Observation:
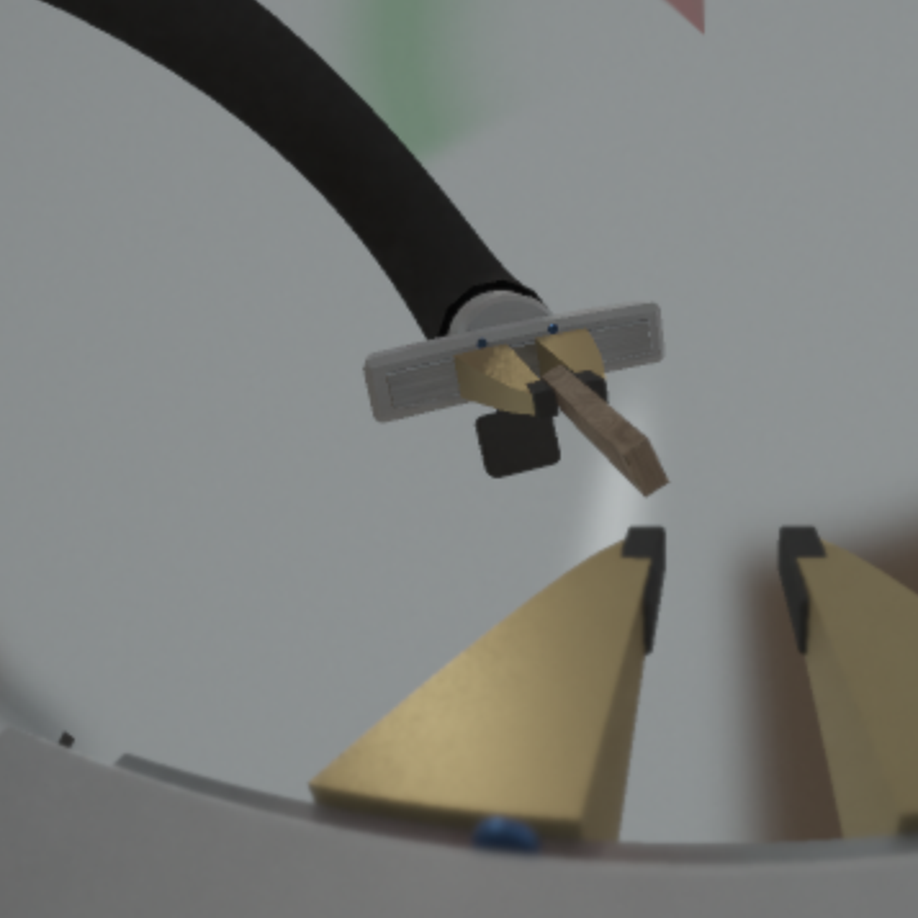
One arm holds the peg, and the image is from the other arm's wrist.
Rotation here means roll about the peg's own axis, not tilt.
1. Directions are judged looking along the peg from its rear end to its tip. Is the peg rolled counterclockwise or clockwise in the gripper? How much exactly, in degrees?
Clockwise, 19°
